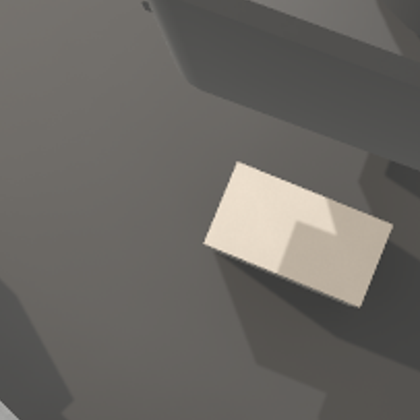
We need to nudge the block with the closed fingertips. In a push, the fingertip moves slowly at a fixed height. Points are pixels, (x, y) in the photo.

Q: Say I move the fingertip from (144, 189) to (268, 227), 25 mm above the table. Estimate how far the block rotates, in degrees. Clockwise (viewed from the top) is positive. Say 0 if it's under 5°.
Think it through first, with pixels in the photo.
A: In the photo, it goes mostly right.
The center of mass is at (297, 238).
The push's line passes through the center of mass.
Pushing right, through the center of mass, slides it with almost no turn.
Answer: 0
